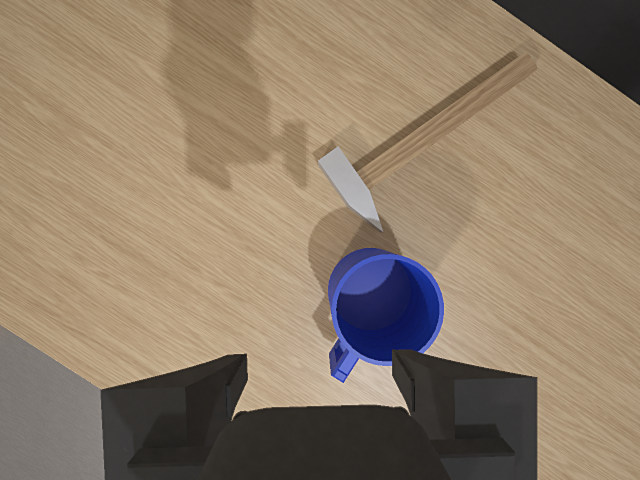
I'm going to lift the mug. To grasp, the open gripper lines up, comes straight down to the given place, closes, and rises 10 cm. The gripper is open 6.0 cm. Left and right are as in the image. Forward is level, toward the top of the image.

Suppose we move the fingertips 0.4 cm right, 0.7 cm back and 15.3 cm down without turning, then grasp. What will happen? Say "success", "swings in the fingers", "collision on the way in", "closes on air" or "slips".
success
